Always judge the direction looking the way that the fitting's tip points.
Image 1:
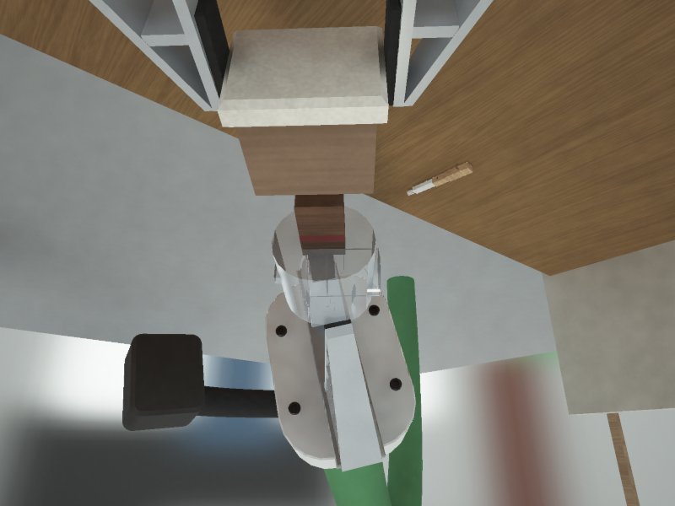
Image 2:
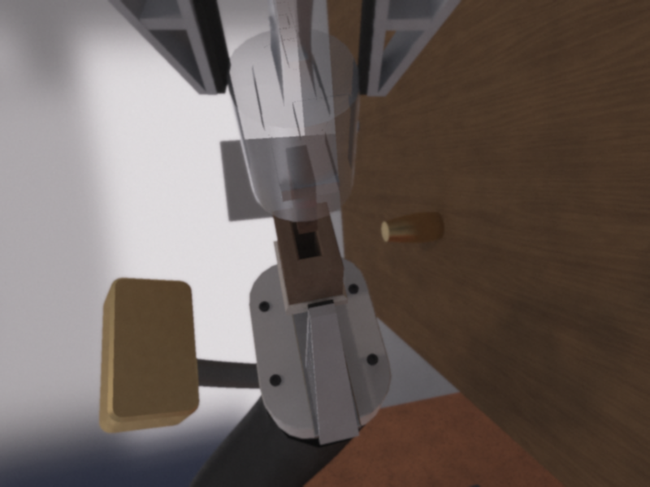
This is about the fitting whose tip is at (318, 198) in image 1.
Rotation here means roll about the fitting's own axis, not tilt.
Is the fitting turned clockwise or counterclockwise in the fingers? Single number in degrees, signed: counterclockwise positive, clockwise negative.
13

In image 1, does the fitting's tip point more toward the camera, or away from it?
toward

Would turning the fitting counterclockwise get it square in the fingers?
no
